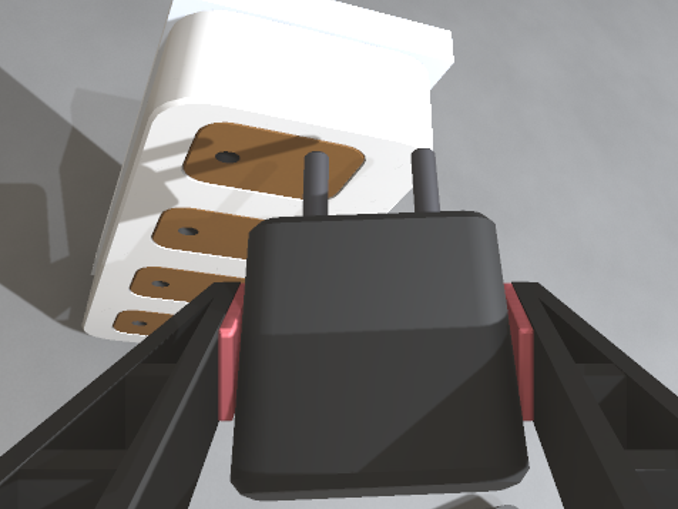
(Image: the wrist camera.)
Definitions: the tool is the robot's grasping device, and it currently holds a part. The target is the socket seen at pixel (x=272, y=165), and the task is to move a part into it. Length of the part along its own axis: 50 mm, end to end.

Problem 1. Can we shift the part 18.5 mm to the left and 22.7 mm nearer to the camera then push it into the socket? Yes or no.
No. That move goes the wrong way. Swing the part's rear end 2° to the left and 2° nearer to the camera, pivoting on its tip. Roll it 22° clockwise, as seen from its rear end. Shift the part 18.5 mm to the left and 22.7 mm further from the camera. Then push it straight in.
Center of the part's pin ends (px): (369,153)
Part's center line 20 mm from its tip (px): (373,268)
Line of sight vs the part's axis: 65°
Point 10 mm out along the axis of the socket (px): (267,211)
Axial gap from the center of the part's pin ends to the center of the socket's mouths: 8.3 mm
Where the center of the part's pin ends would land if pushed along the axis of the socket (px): (369,113)
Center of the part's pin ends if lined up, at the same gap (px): (268,203)
